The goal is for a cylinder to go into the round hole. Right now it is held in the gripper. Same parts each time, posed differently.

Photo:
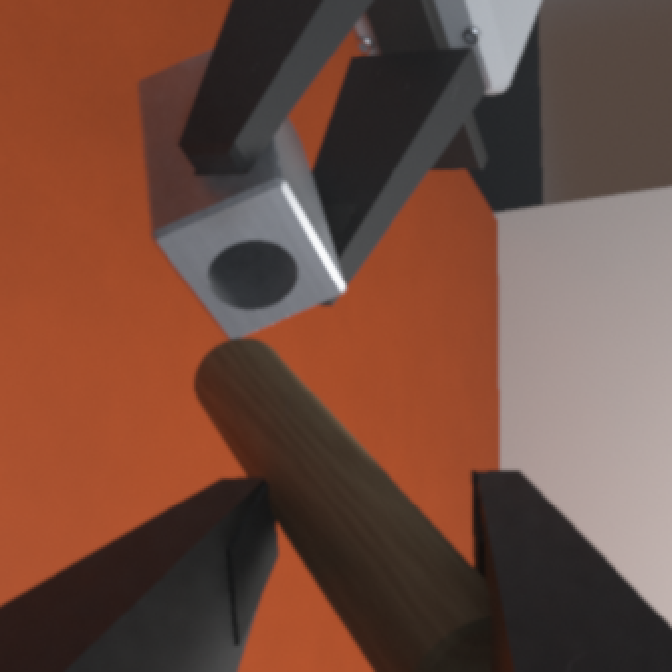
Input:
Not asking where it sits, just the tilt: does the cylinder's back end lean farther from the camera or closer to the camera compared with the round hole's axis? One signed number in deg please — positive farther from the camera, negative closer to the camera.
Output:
-20.5

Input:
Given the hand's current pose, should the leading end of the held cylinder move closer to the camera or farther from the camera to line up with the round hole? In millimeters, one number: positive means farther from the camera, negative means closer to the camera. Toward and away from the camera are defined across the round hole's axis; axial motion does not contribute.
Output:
0

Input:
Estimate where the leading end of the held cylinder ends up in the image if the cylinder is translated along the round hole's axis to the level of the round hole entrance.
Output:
(222, 279)

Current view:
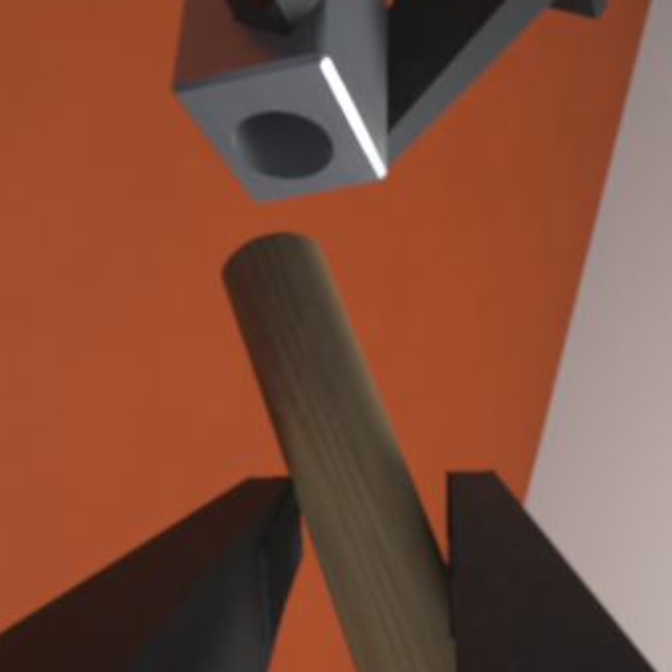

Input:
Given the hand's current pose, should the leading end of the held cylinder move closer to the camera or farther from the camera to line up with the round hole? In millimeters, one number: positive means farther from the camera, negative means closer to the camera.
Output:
+6

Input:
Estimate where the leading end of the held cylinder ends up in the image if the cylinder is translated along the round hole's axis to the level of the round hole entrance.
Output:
(280, 121)

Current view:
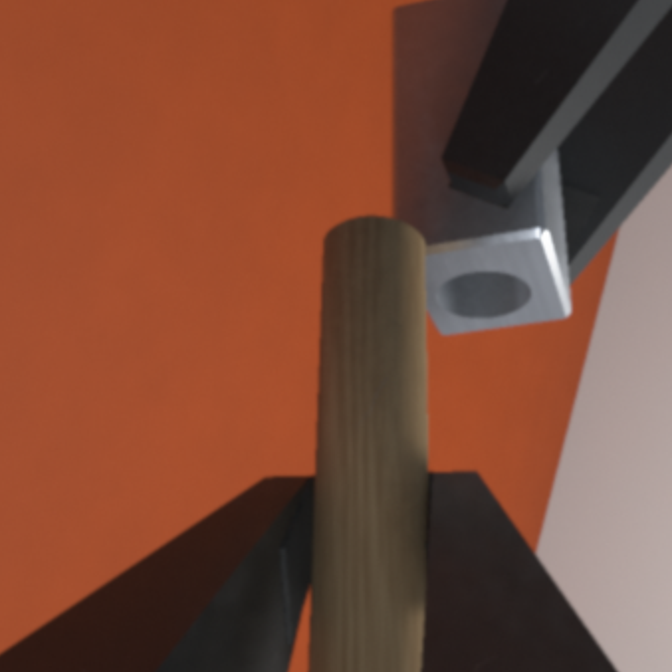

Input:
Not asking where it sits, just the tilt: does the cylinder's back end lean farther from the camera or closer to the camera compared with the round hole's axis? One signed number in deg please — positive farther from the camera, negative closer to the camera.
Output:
0.0

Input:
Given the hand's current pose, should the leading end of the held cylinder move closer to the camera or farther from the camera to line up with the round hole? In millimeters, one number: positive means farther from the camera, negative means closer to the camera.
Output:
+25

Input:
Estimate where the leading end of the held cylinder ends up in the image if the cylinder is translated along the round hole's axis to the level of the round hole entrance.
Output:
(374, 219)

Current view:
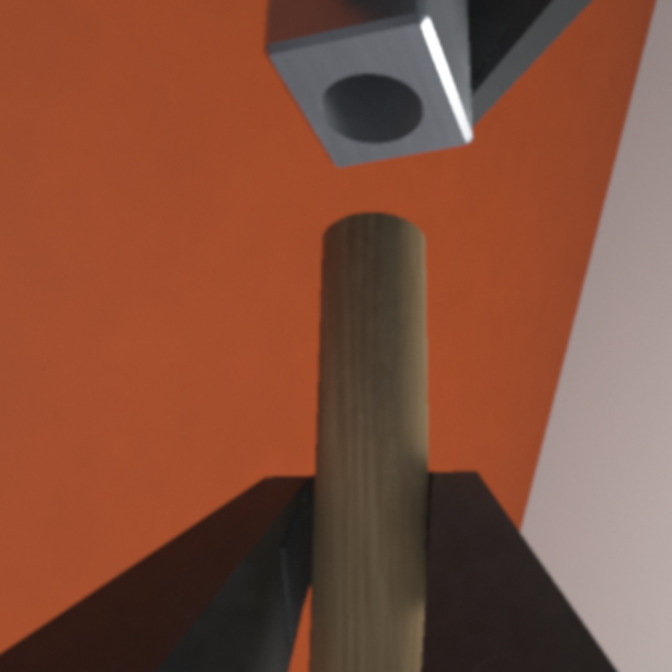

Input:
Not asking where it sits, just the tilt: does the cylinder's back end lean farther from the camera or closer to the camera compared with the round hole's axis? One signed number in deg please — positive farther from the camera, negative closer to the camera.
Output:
+2.0

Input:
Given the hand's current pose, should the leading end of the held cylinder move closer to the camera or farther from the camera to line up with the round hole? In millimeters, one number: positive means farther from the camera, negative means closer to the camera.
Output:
+4

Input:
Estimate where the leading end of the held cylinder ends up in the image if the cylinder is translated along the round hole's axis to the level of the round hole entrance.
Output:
(375, 92)

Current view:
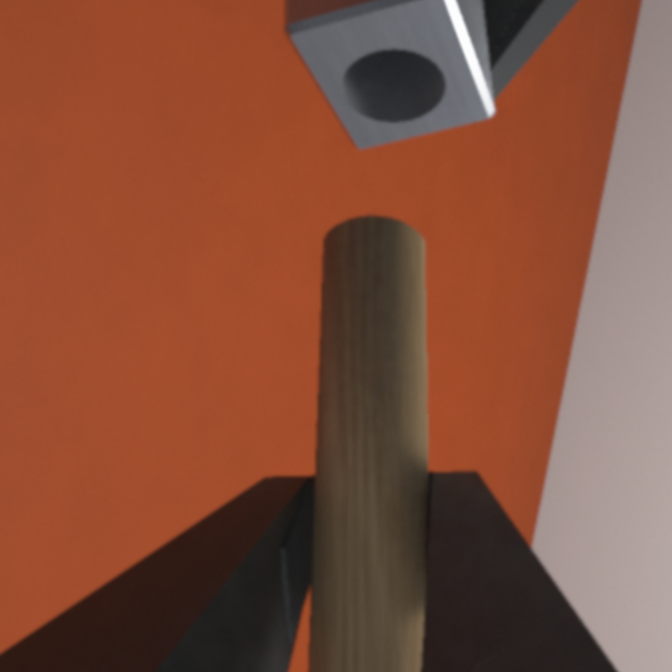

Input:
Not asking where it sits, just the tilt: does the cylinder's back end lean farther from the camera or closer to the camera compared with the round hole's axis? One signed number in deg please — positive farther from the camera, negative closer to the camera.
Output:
+0.2

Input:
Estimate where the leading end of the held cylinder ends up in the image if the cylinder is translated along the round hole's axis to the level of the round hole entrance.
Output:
(367, 89)

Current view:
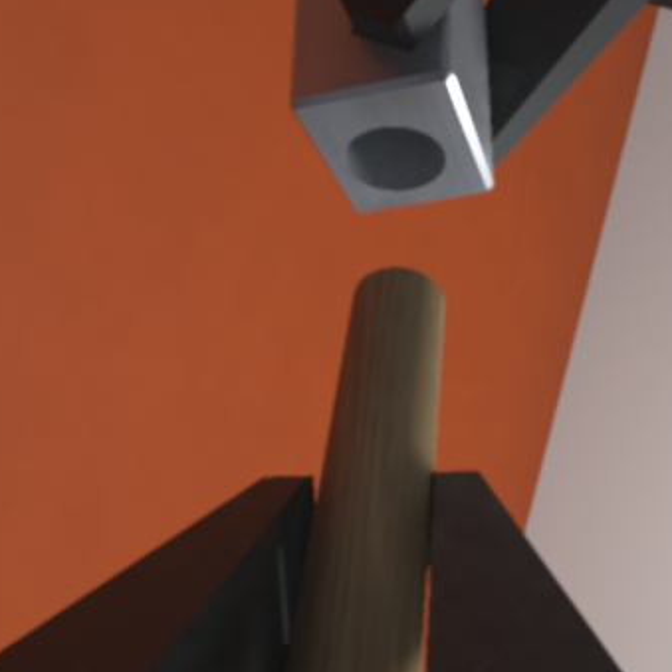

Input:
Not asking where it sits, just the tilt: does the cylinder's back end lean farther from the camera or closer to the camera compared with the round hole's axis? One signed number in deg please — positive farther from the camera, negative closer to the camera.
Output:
-21.7

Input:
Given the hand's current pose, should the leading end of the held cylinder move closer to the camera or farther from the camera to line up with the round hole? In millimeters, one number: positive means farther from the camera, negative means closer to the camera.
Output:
-9

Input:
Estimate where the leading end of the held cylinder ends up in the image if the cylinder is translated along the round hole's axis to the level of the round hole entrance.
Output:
(398, 191)

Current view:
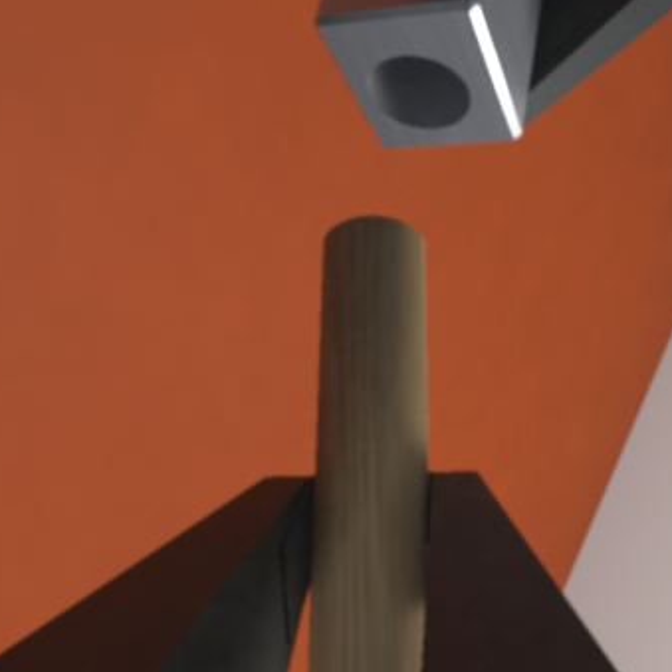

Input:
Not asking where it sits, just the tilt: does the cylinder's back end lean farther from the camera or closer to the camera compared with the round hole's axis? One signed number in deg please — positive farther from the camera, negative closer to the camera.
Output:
-2.4

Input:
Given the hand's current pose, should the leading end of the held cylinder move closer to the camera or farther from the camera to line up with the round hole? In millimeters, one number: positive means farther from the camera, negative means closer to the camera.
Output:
0

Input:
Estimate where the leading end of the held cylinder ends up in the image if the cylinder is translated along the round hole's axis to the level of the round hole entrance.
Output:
(406, 92)

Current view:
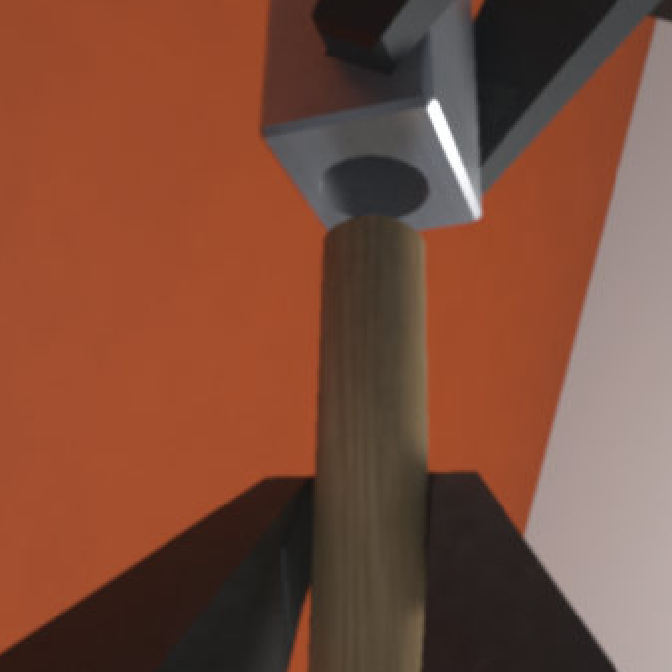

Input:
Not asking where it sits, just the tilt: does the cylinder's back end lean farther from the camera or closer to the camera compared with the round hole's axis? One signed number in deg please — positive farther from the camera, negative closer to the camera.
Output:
0.0

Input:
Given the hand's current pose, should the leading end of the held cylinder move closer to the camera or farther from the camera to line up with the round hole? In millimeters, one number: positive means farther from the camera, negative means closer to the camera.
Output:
0

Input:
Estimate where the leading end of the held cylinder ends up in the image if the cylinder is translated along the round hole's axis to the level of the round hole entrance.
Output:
(374, 189)
